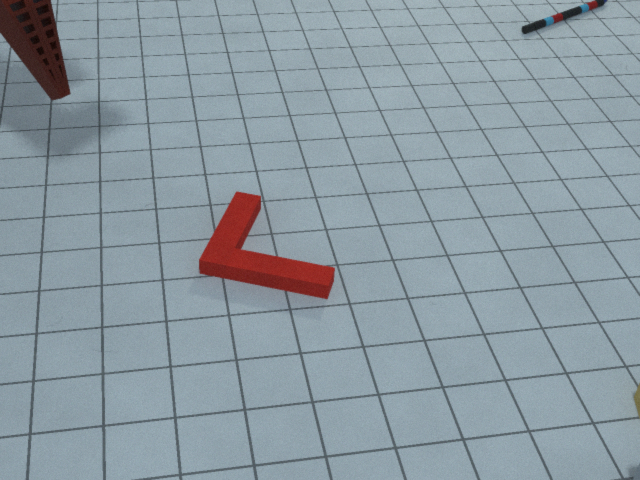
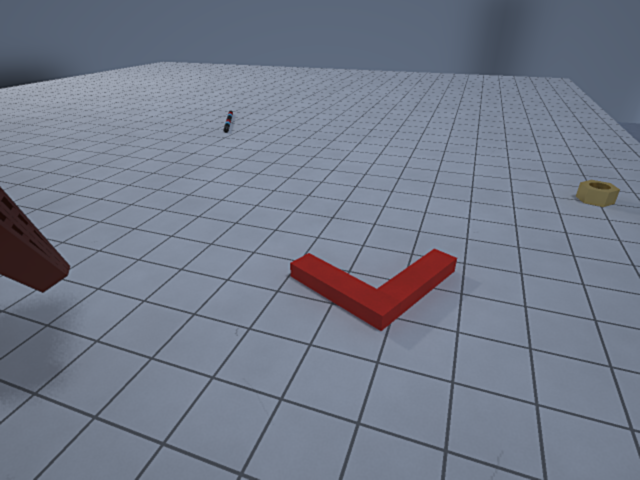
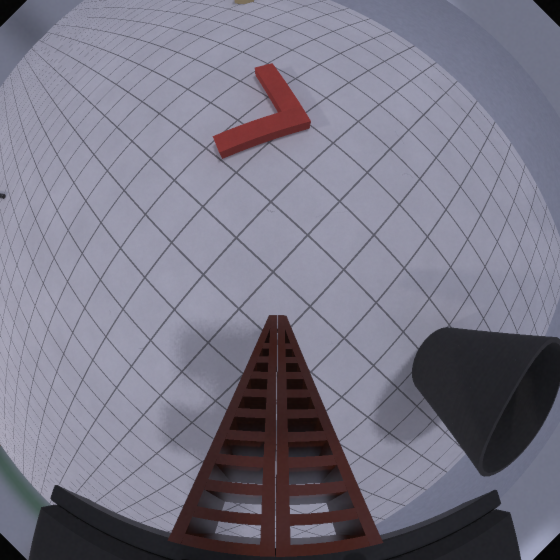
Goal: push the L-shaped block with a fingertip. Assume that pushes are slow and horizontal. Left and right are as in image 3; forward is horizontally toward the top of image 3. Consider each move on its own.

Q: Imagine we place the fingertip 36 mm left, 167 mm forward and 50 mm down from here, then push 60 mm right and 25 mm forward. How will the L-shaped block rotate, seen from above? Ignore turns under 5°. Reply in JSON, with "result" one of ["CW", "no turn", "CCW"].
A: {"result": "CW"}

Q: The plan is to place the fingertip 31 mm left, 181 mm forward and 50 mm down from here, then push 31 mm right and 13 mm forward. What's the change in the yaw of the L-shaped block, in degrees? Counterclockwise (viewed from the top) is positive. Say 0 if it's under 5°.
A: -20

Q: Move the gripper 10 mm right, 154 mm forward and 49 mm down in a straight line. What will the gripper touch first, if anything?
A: The L-shaped block

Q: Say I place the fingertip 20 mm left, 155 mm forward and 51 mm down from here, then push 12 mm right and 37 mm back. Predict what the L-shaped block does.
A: It slides, and turns counterclockwise by about 15° (seen from above).

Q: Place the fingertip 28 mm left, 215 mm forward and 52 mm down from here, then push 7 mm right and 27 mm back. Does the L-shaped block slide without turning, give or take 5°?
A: Yes

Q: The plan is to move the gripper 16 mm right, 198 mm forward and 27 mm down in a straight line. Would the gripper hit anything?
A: No.
